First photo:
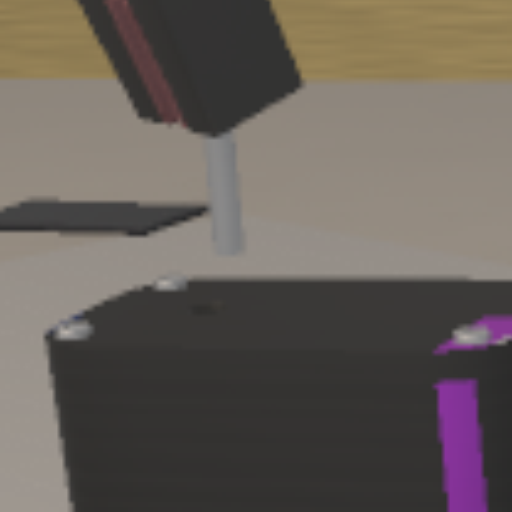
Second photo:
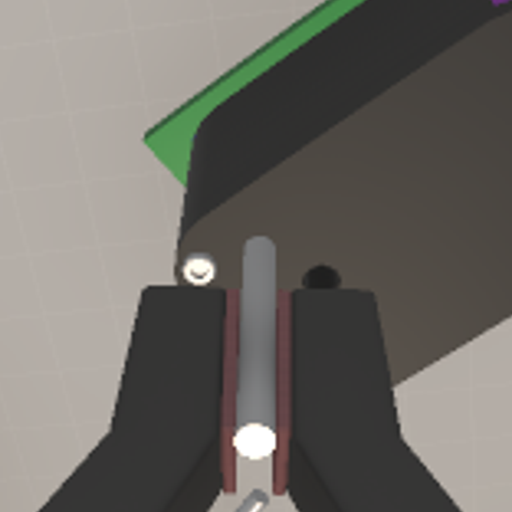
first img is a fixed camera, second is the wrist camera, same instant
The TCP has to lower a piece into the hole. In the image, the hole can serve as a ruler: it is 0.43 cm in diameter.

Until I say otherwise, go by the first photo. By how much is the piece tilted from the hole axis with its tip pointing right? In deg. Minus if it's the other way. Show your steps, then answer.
Tip at (229, 252)
10 mm back along its center line: (222, 176)
If it were straight, that would be at (219, 177)
The difference has a component of 2.8 px right
At about 7.63 px/mm, that's 2.8 / 7.63 = 0.4 mm
Its back end leans asin(0.4 / 10) = 2° that way, so its tip points left
So: -2

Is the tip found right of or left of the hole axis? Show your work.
Tip at (229, 252), hole at (209, 308)
Gap along the axis ≈ 4.8 mm
Pushed straight in, it lands at (233, 288)
Its miss has a component of 26.5 px right
Scale that way ≈ 7.62 px/mm
Offset = 26.5 / 7.62 = 3.5 mm
So: Right

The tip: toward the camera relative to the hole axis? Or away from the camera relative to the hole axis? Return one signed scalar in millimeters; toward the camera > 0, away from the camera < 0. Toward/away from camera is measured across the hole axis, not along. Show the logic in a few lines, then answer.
The first photo: tip at (229, 252), hole at (209, 308)
The second photo: tip at (259, 250), hole at (321, 281)
Let g be the gap along the axis, d the offset away from the first photo's camera, and s the offset to the right in the first photo
s ≈ 3.5 mm
In the first photo it looks 7.0 mm out along the axis: 0.98 g + 0.21 d = 7.0
In the second photo it looks -7.6 mm across the axis (right is positive): -0.87 d + 0.49 s = -7.6
Solving: g = 4.8 mm, d = 10.7 mm
So: -10.7
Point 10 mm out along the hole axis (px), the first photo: (199, 231)
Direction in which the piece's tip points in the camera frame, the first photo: [0.03, 0.93, 0.37]
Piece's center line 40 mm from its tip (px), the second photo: (255, 440)
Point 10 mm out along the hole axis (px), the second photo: (324, 322)
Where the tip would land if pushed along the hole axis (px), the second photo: (260, 231)
